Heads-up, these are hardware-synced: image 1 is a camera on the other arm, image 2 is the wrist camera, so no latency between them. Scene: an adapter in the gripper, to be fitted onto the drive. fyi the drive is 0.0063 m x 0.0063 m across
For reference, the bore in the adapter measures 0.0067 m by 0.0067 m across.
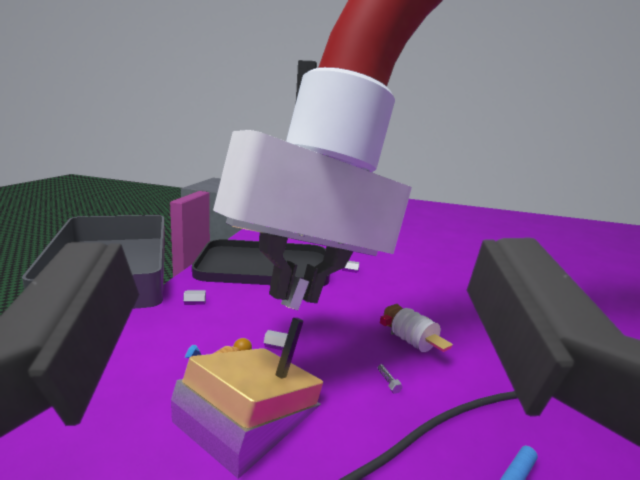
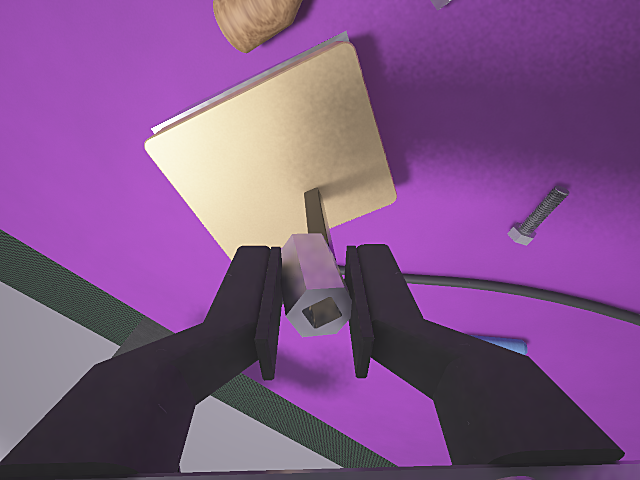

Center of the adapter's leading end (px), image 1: [289, 306]
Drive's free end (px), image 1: [298, 318]
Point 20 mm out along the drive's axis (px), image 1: [306, 292]
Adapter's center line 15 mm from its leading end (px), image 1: [297, 287]
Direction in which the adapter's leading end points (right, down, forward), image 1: [-0.36, 0.93, -0.11]
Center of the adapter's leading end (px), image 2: [305, 254]
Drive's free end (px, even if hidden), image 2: [323, 259]
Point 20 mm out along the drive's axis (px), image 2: [331, 310]
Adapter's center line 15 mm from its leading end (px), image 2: [315, 290]
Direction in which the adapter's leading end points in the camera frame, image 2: [-0.21, -0.51, 0.83]
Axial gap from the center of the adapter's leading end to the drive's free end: 6 mm
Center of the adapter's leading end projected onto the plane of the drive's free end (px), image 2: [304, 242]
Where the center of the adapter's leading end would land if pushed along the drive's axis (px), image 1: [287, 314]
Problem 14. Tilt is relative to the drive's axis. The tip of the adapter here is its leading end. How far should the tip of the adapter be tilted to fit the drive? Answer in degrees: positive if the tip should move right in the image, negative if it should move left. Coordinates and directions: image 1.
+4°
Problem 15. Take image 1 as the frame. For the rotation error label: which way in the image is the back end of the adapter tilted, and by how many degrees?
Right, 4°
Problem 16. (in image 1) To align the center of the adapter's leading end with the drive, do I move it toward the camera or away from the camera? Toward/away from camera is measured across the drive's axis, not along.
Toward
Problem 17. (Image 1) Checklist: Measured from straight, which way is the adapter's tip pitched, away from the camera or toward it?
The tip is pitched 6° toward the camera.
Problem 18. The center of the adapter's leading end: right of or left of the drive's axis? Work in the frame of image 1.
Left
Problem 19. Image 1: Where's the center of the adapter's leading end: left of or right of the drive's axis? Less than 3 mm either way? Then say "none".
Left
